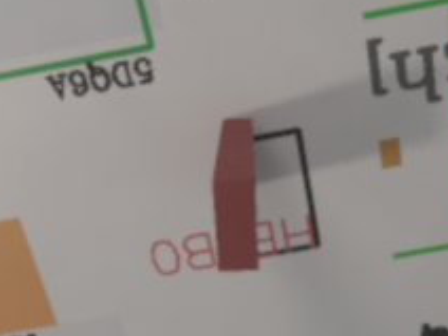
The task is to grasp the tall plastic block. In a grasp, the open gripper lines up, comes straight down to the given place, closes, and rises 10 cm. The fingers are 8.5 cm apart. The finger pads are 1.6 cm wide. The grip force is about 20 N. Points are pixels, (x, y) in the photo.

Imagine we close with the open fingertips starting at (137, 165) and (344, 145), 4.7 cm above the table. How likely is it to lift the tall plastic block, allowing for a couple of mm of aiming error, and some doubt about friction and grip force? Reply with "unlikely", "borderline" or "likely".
likely
